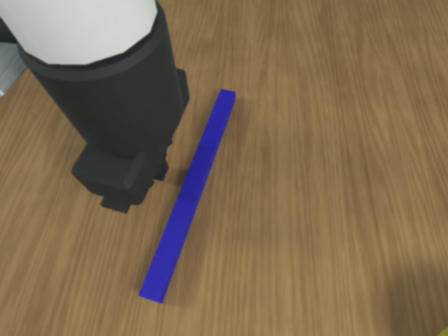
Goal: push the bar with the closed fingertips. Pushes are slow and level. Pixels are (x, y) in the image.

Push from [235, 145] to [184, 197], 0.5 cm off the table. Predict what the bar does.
It slides along with almost no turn.
